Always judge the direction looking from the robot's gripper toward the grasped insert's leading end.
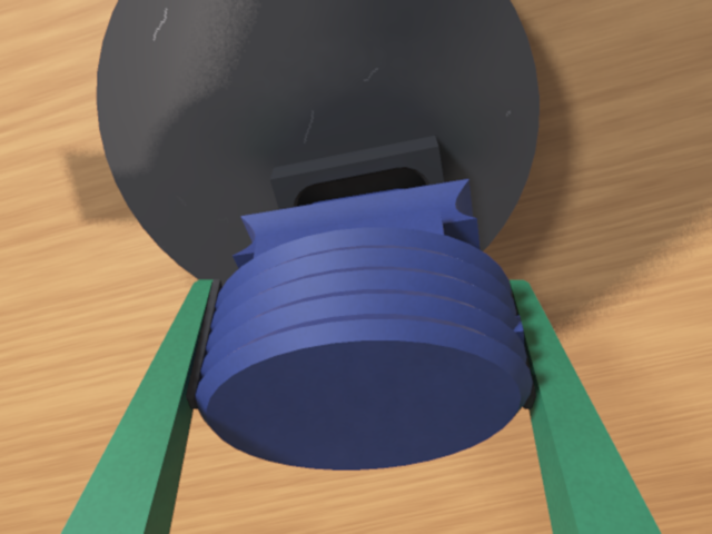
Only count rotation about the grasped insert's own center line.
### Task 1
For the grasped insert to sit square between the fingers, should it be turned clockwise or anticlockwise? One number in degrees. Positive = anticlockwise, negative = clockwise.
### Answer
-12
